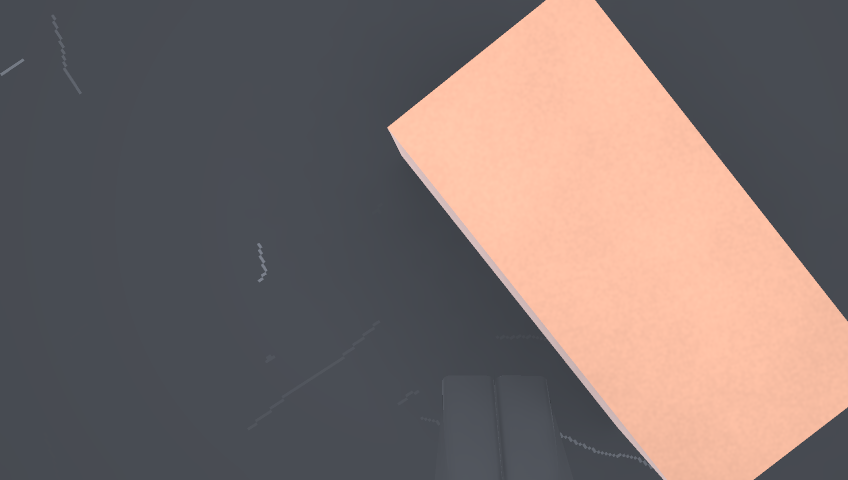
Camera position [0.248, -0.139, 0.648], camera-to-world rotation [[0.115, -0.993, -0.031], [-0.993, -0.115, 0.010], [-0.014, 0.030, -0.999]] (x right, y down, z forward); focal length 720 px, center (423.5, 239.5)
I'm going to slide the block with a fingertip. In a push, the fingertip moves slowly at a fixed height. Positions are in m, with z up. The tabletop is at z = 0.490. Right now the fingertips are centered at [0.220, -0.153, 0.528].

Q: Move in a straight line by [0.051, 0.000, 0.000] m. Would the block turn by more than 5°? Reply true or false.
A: true

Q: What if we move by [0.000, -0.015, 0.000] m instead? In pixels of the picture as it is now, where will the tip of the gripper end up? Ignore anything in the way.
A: [583, 408]

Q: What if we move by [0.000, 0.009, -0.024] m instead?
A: [438, 362]

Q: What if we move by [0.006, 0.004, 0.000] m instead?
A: [472, 359]

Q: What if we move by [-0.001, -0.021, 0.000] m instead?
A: [615, 420]

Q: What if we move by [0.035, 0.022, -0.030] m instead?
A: [396, 185]
